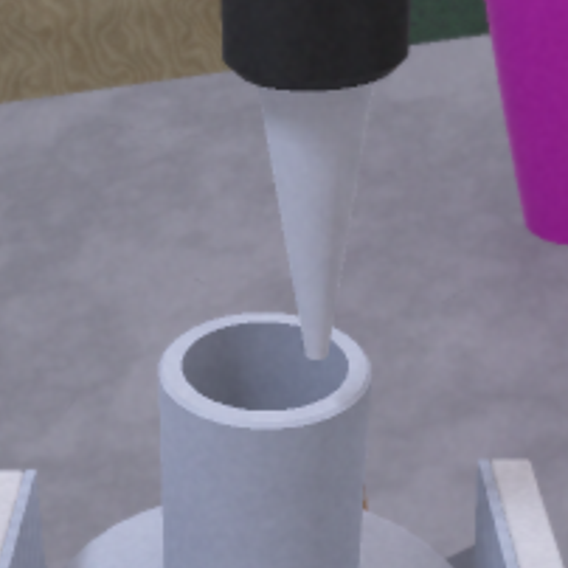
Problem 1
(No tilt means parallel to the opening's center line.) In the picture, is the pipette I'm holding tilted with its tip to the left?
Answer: No

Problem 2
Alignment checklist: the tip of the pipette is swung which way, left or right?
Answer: right

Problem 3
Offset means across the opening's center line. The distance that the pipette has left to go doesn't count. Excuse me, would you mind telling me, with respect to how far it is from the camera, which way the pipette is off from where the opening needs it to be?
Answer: Too near the camera

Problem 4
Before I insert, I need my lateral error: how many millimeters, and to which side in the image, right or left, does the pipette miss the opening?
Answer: 4.1 mm, right

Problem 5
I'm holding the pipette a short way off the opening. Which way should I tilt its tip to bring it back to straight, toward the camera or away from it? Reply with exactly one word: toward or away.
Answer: away
